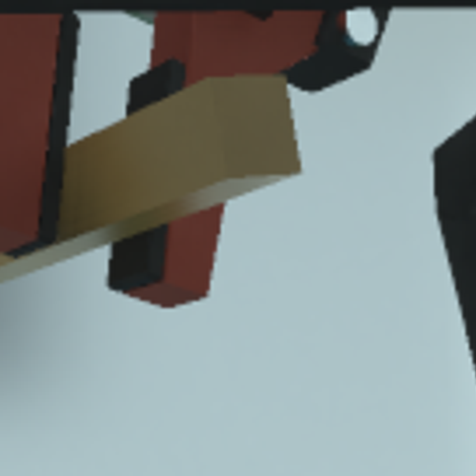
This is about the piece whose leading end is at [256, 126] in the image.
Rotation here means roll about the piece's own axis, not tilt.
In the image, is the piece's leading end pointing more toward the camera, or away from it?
Toward
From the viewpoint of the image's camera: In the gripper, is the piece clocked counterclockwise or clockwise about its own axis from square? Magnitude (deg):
Counterclockwise, 21.6°
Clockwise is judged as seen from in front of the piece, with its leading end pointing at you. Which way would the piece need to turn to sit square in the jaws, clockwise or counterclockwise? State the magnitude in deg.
Clockwise, 21.6°
